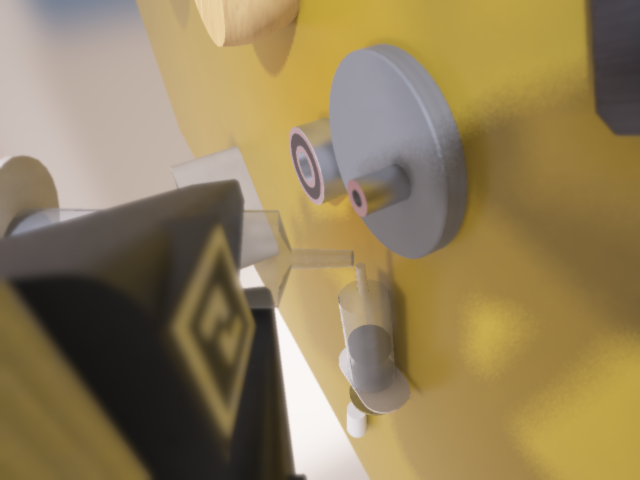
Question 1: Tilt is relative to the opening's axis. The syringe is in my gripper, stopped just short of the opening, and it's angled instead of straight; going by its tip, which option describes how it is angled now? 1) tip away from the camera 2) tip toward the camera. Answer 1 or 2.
2
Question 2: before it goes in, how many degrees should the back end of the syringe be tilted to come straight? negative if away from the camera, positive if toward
+10.7°
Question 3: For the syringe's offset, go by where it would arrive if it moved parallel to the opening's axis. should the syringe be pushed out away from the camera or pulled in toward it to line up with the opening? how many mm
pushed out away from the camera, 24.8 mm
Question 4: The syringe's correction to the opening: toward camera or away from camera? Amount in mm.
Away from camera, 24.8 mm.
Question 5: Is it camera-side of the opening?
Yes.
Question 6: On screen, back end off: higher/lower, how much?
Higher, 21.7°
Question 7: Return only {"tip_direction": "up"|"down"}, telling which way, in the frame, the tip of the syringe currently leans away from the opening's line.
{"tip_direction": "down"}
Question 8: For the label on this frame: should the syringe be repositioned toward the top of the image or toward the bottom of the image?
Top
